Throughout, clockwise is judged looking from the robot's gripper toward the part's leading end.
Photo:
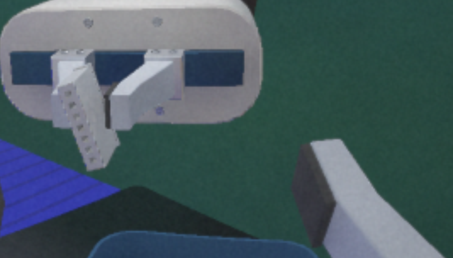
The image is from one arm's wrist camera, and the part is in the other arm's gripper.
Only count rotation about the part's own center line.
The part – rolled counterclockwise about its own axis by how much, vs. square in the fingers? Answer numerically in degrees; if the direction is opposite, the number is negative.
-16.5

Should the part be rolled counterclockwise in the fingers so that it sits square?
yes
